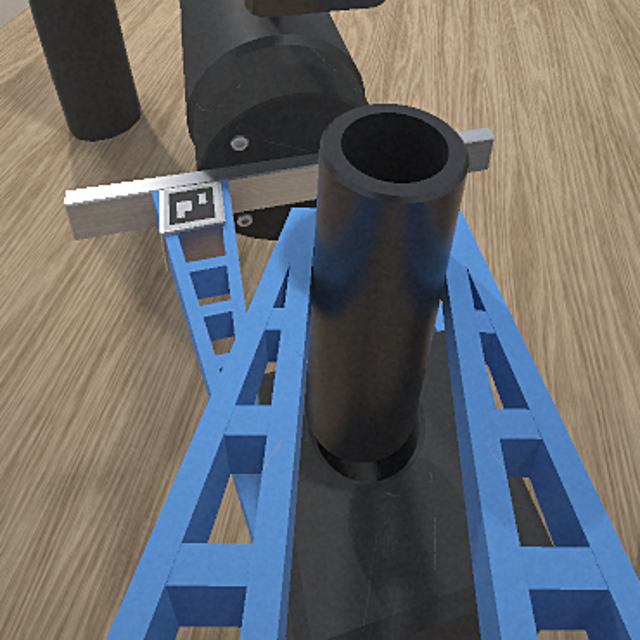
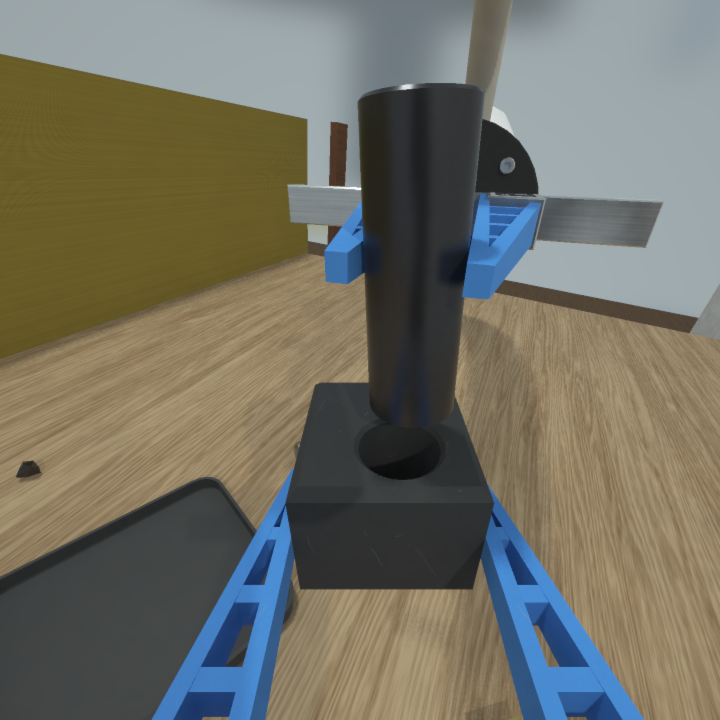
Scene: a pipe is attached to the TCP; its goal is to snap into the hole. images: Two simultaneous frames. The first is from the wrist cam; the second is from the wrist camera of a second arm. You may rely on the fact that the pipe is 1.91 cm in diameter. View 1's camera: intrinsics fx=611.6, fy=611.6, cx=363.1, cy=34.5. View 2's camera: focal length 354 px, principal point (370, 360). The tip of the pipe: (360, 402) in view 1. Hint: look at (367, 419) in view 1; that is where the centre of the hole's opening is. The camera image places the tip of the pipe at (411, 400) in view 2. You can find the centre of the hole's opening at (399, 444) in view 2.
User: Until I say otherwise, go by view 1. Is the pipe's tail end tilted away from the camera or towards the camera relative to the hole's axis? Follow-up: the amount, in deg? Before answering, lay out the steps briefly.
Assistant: If it were straight, the pipe would be seen about 29° from end-on
It's seen about 30° from end-on
Its tail end leans 30 - 29 = 1° away from the camera, so its tip points towards the camera
Final answer: 1° away
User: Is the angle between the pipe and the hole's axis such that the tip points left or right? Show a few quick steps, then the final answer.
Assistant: Tip at (360, 402)
50 mm back along its center line: (389, 184)
If it were straight, that would be at (378, 185)
The difference has a component of 11.6 px right
At about 7.58 px/mm, that's 11.6 / 7.58 = 1.5 mm
Its tail end leans asin(1.5 / 50) = 2° that way, so its tip points left
Final answer: Left
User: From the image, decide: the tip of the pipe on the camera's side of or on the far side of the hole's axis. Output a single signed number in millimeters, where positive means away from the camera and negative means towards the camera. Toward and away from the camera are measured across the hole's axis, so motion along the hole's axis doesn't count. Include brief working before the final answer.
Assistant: View 1: tip at (360, 402), hole at (367, 419)
View 2: tip at (411, 400), hole at (399, 444)
Let g be the gap along the axis, d the offset away from view 1's camera, and s the offset to the right in view 1
s ≈ -1.4 mm
In view 1 it looks 2.4 mm out along the axis: 0.47 g + 0.88 d + 0.01 s = 2.4
In view 2 it looks 10.0 mm out along the axis: 0.74 g - 0.65 d + 0.17 s = 10.0
Solving: g = 11.1 mm, d = -3.2 mm
Final answer: -3.2
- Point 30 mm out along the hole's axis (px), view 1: (376, 315)
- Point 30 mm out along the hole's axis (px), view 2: (405, 329)
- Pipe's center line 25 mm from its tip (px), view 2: (414, 295)
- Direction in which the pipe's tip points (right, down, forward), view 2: [0.03, 0.88, 0.48]
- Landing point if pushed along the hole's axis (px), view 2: (408, 437)
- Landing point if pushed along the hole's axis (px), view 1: (358, 436)
